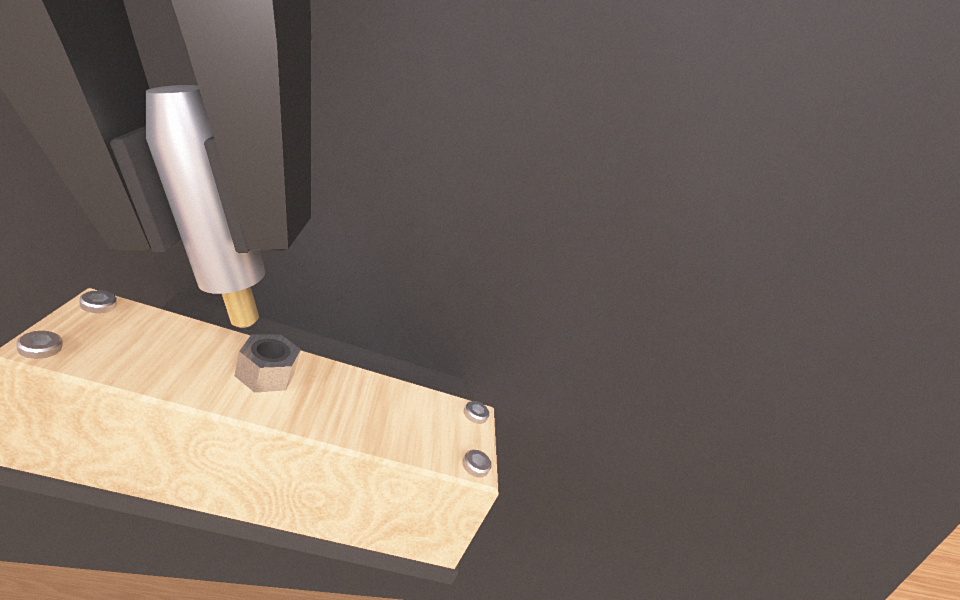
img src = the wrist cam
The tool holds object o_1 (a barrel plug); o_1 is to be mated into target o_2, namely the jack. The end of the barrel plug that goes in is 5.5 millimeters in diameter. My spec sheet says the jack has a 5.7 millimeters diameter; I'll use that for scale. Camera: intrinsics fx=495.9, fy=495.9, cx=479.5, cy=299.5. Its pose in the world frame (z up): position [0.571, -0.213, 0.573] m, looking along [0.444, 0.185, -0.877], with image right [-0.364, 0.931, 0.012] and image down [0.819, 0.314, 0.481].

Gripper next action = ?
Tilt the barrel plug's rear end 22 degrees to the right, pivoting on its tip. Move the barrel plug 5.9 mm to the right and 3.7 mm nearer to the camera. Then slide it straight in.
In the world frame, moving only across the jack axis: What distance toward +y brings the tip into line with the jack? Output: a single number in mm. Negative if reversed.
+6.6
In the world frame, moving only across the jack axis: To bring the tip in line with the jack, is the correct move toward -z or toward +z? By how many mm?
2.2 mm +z
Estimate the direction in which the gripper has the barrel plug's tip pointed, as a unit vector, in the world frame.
[0.93, 0.36, -0.06]
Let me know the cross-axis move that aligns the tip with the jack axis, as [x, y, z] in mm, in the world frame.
[0.0, 6.6, 2.2]
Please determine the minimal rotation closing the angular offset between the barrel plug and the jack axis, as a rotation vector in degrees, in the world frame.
[0, -4, -21]
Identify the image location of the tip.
(246, 322)
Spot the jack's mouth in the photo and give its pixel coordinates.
(271, 350)
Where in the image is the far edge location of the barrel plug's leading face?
(247, 317)
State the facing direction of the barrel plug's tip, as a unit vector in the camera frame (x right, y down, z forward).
[0.00, 0.84, 0.54]
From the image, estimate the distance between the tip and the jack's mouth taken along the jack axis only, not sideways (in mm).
3.6
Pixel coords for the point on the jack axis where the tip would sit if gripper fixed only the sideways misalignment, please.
(274, 337)
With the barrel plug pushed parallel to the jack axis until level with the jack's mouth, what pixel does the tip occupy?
(243, 335)
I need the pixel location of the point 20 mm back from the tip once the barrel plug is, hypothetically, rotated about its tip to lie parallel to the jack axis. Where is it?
(262, 240)
